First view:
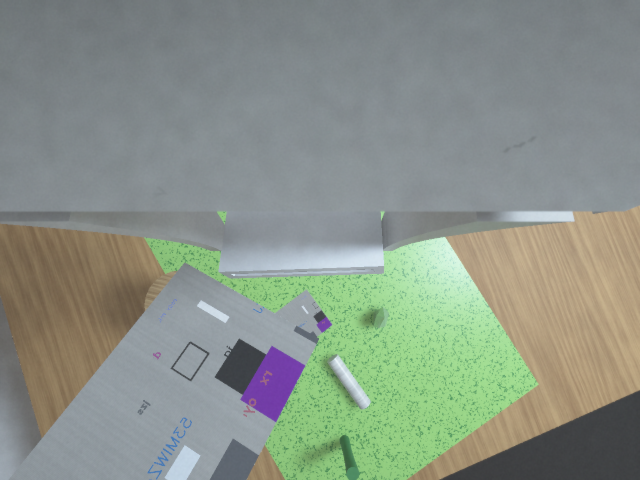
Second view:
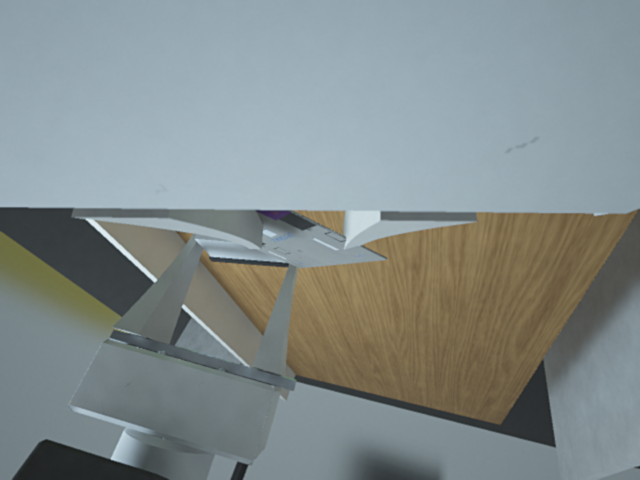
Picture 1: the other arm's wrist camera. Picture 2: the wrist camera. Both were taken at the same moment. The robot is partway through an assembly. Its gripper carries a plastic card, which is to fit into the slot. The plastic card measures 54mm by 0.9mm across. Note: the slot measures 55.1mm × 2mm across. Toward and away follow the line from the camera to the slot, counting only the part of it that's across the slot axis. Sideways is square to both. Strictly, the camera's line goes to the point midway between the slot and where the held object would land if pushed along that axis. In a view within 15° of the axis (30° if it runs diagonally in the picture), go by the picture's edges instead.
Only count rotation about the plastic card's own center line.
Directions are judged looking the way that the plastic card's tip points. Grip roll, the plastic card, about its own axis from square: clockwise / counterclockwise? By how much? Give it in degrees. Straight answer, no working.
clockwise, 19.8 degrees
